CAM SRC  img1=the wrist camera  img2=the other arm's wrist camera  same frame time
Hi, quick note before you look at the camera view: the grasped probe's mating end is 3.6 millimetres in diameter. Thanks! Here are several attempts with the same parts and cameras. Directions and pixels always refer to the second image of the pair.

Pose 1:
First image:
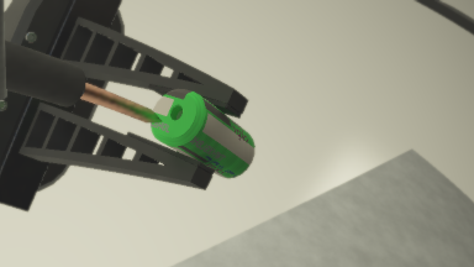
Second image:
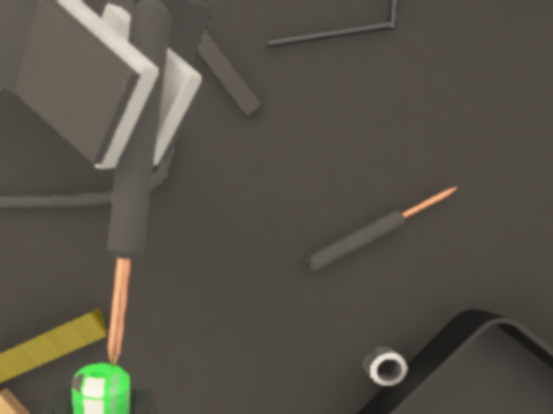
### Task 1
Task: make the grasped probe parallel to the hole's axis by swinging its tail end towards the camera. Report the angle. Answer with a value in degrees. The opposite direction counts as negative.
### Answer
8
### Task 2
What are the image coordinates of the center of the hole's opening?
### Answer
(98, 374)
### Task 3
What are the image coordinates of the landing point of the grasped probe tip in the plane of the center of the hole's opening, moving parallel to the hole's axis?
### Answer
(112, 375)

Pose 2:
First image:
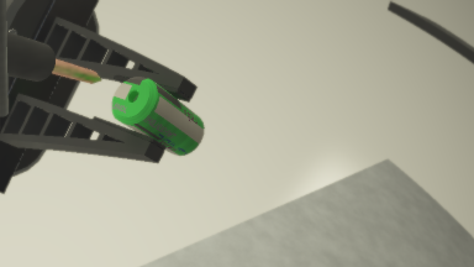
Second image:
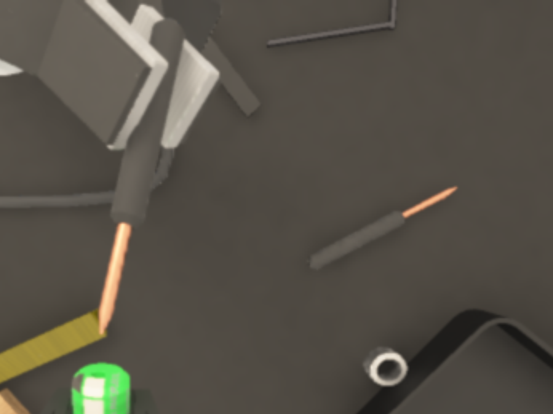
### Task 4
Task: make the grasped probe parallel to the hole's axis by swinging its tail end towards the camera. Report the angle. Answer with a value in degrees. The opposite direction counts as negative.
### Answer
27
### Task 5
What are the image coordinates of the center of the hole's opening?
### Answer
(98, 374)
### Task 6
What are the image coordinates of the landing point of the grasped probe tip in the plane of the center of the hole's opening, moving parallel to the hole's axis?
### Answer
(102, 375)

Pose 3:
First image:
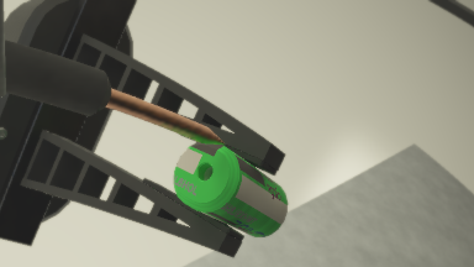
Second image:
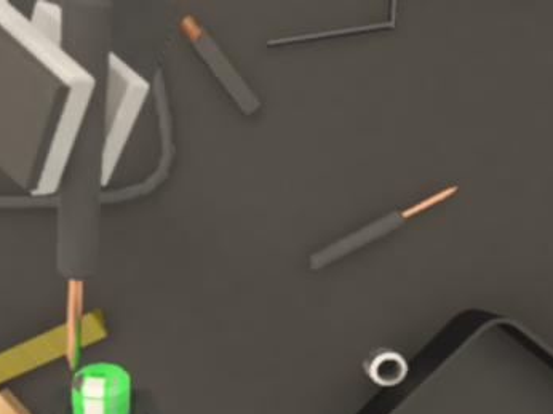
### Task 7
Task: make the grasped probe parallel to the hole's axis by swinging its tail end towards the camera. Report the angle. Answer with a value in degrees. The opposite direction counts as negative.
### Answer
-13
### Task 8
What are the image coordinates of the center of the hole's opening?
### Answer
(98, 374)
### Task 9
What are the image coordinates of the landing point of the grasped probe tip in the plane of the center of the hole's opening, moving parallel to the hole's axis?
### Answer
(72, 371)

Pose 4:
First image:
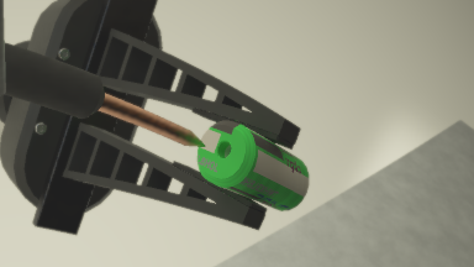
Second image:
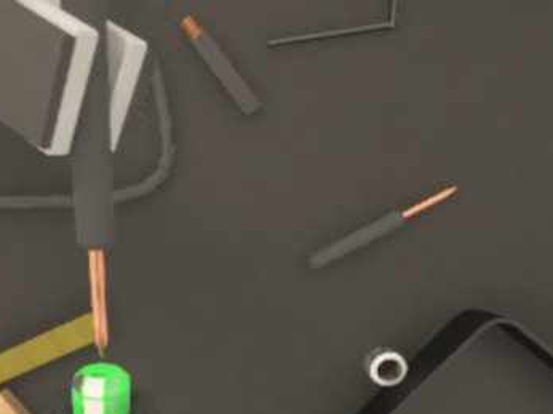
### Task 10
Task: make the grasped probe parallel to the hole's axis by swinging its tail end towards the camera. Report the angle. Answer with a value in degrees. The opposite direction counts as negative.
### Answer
-1
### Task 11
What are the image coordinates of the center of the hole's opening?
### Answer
(98, 374)
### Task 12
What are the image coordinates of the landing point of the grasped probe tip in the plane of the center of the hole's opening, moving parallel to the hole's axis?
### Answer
(102, 375)
